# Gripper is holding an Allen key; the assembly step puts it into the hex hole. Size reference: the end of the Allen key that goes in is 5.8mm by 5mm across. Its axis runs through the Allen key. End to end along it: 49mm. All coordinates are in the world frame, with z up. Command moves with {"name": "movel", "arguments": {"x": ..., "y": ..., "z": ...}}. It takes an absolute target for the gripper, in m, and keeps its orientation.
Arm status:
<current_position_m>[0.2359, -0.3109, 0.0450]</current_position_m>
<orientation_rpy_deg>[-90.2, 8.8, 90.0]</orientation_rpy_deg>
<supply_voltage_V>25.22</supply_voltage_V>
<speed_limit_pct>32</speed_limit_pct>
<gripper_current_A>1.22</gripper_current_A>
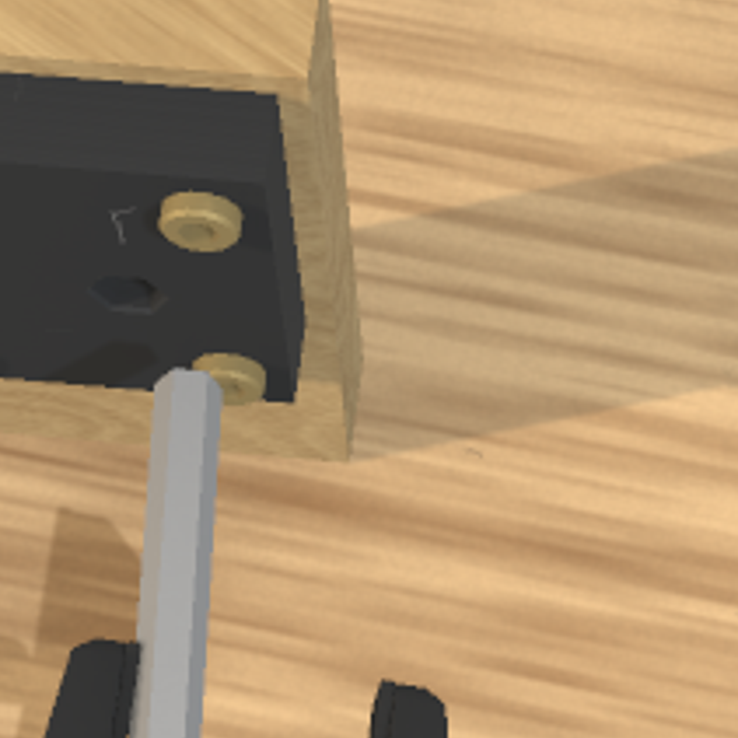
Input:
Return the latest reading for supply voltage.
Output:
25.22 V
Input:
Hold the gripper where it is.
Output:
{"name": "movel", "arguments": {"x": 0.2359, "y": -0.3109, "z": 0.0450}}
